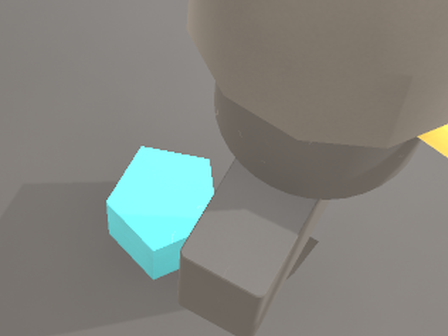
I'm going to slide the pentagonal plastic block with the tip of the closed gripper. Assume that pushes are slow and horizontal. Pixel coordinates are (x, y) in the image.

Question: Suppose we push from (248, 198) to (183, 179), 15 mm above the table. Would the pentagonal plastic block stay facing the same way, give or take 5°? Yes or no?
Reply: No
